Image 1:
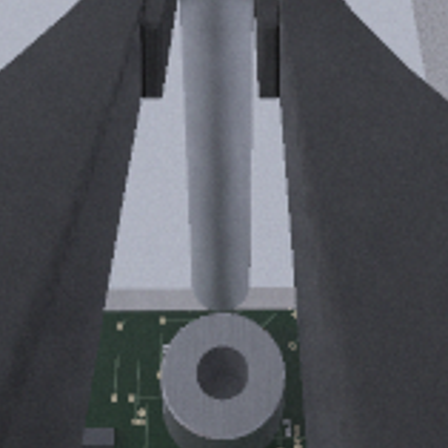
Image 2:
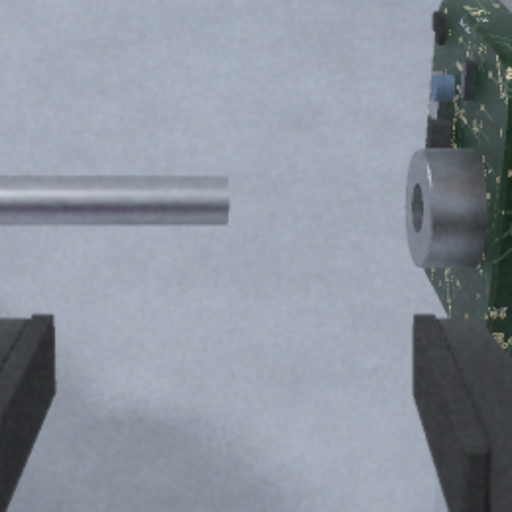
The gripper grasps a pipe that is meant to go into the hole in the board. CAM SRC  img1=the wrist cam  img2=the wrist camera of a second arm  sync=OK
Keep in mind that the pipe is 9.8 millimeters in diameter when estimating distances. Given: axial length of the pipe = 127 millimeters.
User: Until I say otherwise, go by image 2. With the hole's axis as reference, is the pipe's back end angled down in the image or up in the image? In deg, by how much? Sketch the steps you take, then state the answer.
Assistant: Tip at [226, 200]
30 mm back along its center line: [73, 200]
If it were straight, that would be at [73, 200]
The difference has a component of 0.0 px up in the image
At about 5.13 px/mm, that's 0.0 / 5.13 = 0.0 mm
Its back end leans asin(0.0 / 30) = 0° that way
Final answer: 0°
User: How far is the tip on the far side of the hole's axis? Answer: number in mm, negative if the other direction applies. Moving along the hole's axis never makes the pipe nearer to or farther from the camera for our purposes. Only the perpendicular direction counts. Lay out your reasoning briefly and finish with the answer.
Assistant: Image 2: tip at [226, 200], hole at [417, 208]
Image 1: tip at [220, 282], hole at [222, 372]
Let g be the gap along the axis, d the offset away from image 2's camera, and s the offset downward in image 2
s ≈ -1.5 mm
In image 2 it looks 37.5 mm out along the axis: 0.98 g + 0.22 d = 37.5
In image 1 it looks 13.3 mm out along the axis: 0.45 g - 0.83 d + 0.33 s = 13.3
Solving: g = 37.4 mm, d = 3.7 mm
Final answer: +3.7
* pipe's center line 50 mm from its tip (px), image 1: [217, 88]
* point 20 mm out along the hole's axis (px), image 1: [221, 316]
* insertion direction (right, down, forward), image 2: [0.99, 0.01, 0.12]
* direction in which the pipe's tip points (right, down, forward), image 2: [0.99, 0.01, 0.12]
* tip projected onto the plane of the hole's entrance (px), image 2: [413, 200]
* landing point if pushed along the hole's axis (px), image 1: [222, 393]
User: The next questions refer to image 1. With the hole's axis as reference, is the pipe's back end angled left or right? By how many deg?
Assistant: 0°
